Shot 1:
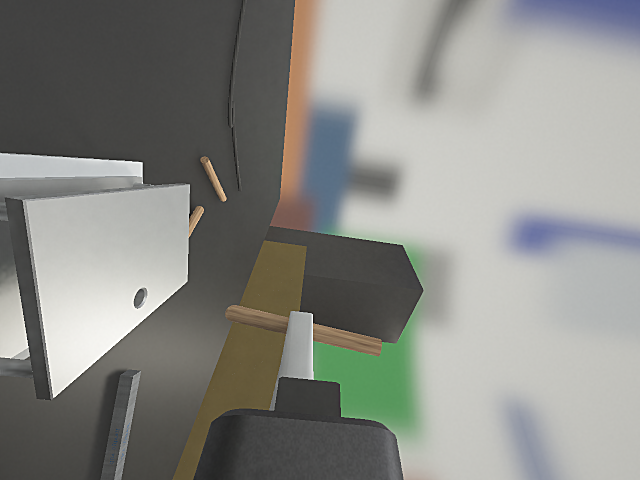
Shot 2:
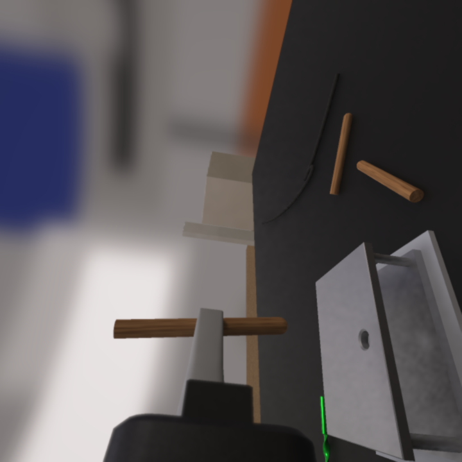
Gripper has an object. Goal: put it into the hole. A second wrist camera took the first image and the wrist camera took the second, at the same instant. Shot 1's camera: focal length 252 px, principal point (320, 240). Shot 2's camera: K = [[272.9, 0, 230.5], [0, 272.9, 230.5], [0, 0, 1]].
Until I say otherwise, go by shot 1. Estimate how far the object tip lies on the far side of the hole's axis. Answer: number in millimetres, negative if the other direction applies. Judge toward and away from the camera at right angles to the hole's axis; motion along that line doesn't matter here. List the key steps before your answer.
Shot 1: tip at (226, 311), hole at (140, 297)
Shot 2: tip at (287, 325), hole at (364, 339)
Let g be the gap along the axis, d the offset away from shot 1's camera, and s the offset downward in shot 1
s ≈ 1.4 mm
In shot 1 it looks 35.7 mm out along the axis: 0.88 g + 0.48 d = 35.7
In shot 2 it looks -2.3 mm across the axis (down is positive): -0.94 d + 0.35 s = -2.3
Solving: g = 38.9 mm, d = 3.0 mm
Answer: 3.0

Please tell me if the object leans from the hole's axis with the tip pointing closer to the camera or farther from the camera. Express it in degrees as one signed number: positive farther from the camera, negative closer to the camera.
5

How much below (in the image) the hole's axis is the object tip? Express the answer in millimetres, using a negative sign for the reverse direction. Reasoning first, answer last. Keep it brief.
Tip at (226, 311), hole at (140, 297)
Gap along the axis ≈ 39.1 mm
Pushed straight in, it lands at (143, 301)
Its miss has a component of 3.2 px down in the image
Scale that way ≈ 2.26 px/mm
Offset = 3.2 / 2.26 = 1.4 mm
Answer: 1.4

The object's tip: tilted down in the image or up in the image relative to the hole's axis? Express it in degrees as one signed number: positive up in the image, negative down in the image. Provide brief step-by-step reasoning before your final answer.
Tip at (226, 311)
50 mm back along its center line: (326, 335)
If it were straight, that would be at (326, 323)
The difference has a component of 11.3 px down in the image
At about 2.16 px/mm, that's 11.3 / 2.16 = 5.2 mm
Its tail end leans asin(5.2 / 50) = 6° that way, so its tip points up in the image
Answer: 6

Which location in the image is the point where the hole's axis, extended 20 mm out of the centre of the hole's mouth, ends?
(184, 303)

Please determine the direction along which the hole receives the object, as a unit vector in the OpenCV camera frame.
[-0.99, -0.14, -0.07]

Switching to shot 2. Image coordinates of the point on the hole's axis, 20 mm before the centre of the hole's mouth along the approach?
(324, 335)

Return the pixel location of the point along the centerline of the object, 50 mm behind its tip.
(178, 327)

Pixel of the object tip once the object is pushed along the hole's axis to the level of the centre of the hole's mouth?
(366, 334)

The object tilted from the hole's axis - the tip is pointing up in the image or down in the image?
Up

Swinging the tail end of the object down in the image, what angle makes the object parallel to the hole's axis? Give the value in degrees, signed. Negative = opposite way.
-7

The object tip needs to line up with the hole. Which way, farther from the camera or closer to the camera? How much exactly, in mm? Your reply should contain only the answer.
Farther, 2.4 mm
